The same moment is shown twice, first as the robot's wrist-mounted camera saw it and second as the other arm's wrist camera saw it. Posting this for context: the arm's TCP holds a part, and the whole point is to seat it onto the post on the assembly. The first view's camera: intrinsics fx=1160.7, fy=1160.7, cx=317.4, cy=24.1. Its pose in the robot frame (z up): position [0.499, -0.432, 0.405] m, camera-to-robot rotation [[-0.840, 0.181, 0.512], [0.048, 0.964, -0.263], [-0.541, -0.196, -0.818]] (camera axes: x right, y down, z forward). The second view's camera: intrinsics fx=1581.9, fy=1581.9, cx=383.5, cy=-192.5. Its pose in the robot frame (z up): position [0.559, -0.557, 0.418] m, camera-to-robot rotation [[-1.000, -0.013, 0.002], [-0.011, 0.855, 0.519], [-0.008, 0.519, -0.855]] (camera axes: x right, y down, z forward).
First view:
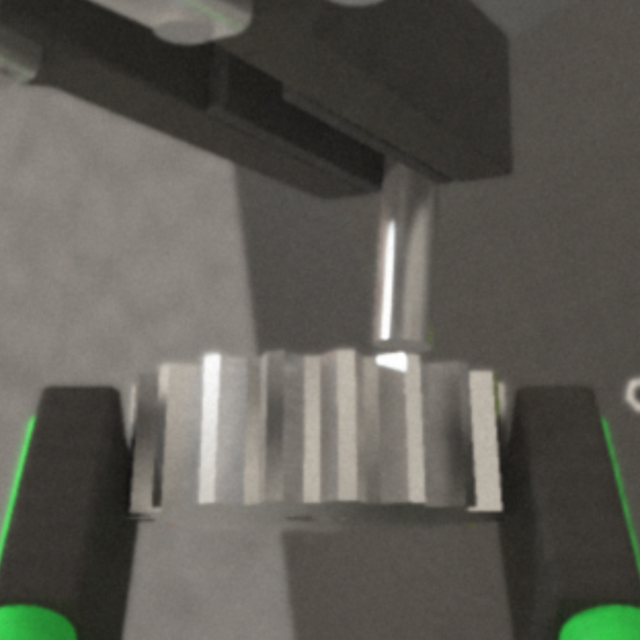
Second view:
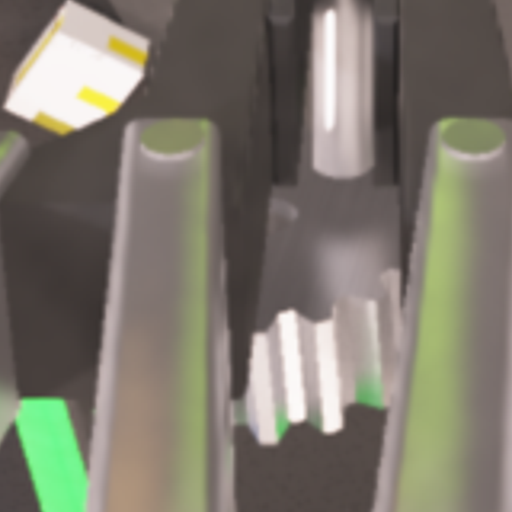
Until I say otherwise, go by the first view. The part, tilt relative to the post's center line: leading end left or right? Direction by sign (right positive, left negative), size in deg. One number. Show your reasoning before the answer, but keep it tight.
Leading end at (318, 388)
10 mm back along its center line: (318, 484)
If it were straight, that would be at (309, 484)
The difference has a component of 8.5 px right
At about 9.38 px/mm, that's 8.5 / 9.38 = 0.9 mm
Its back end leans asin(0.9 / 10) = 5° that way, so its leading end points left
Answer: -5
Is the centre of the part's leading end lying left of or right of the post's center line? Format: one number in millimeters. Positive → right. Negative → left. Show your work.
Leading end at (318, 388), post at (402, 345)
Gap along the axis ≈ 5.0 mm
Pushed straight on, it lands at (322, 342)
Its miss has a component of 80.2 px left
Scale that way ≈ 8.98 px/mm
Offset = 80.2 / 8.98 = 8.9 mm
Answer: -8.9
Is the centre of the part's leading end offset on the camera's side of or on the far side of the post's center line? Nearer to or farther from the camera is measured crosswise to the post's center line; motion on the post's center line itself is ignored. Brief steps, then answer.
The first view: leading end at (318, 388), post at (402, 345)
The second view: leading end at (264, 216), post at (342, 162)
Let g be the gap along the axis, d the offset away from the first view's camera, and s the offset to the right in the first view
s ≈ -8.9 mm
In the first view it looks 5.2 mm out along the axis: 0.98 g + 0.21 d + 0.01 s = 5.2
In the second view it looks 5.8 mm out along the axis: 0.87 g - 0.42 d - 0.24 s = 5.8
Solving: g = 5.0 mm, d = 1.7 mm
Answer: Far side
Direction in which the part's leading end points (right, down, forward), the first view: [0.00, -0.89, 0.46]
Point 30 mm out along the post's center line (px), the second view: (341, 390)
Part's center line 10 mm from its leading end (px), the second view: (272, 291)
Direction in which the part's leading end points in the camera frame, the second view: [-0.06, -0.94, -0.34]
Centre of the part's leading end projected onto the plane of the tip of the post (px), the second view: (264, 175)
